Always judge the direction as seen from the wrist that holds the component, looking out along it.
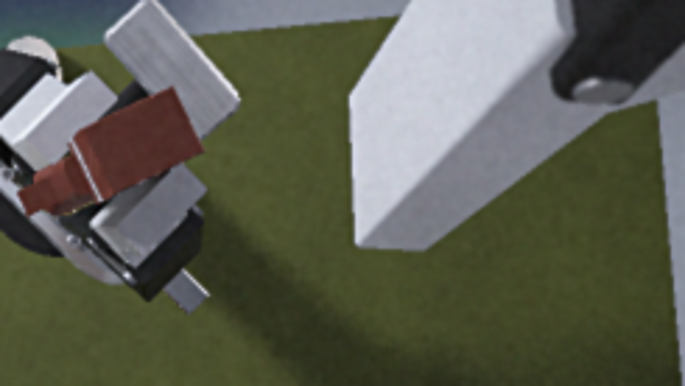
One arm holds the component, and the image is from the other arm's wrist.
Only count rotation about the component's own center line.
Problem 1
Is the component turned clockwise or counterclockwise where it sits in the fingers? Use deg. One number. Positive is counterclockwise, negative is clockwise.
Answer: 20
